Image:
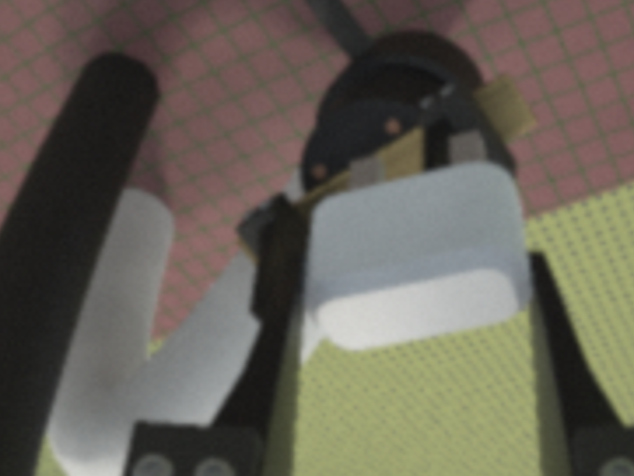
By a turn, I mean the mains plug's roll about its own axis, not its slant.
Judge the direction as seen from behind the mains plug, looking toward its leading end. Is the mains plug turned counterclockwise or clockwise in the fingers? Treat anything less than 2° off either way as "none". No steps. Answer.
Counterclockwise
